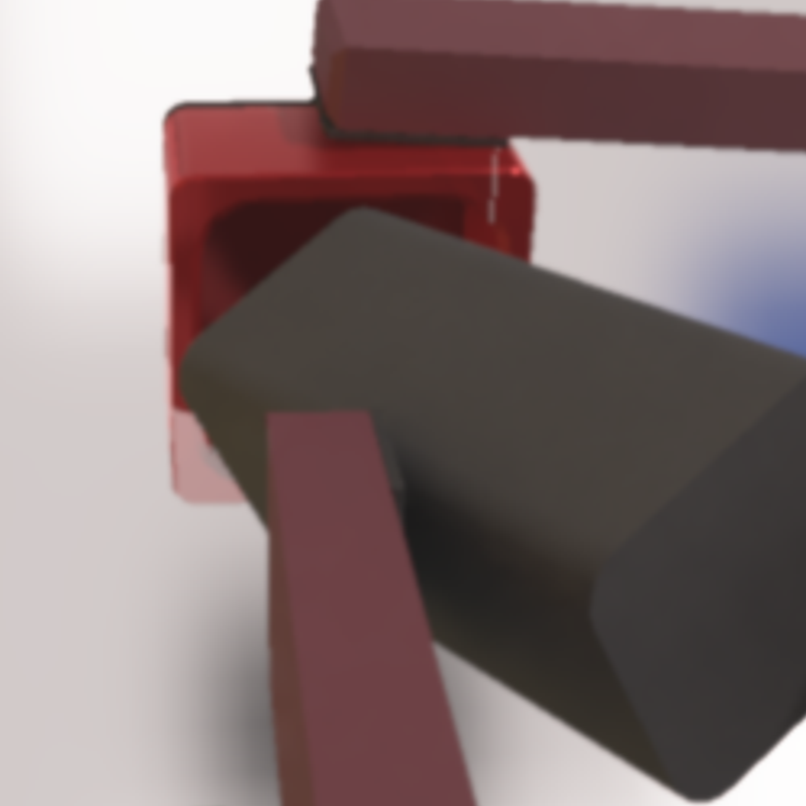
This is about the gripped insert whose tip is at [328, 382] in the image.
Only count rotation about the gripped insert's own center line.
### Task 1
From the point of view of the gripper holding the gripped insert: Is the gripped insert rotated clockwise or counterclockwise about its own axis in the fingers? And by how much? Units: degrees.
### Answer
counterclockwise, 30°
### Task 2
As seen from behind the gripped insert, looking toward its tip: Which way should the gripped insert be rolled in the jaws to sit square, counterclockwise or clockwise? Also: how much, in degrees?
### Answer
clockwise, 30°
